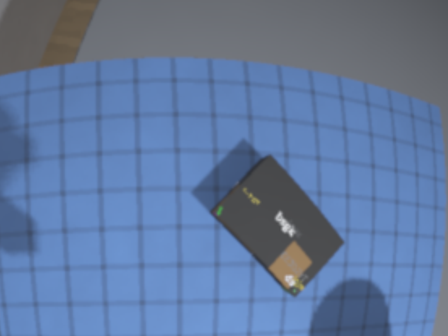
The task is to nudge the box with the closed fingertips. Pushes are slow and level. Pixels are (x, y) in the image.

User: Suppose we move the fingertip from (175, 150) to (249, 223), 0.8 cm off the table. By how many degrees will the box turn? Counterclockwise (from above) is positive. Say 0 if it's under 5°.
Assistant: 17
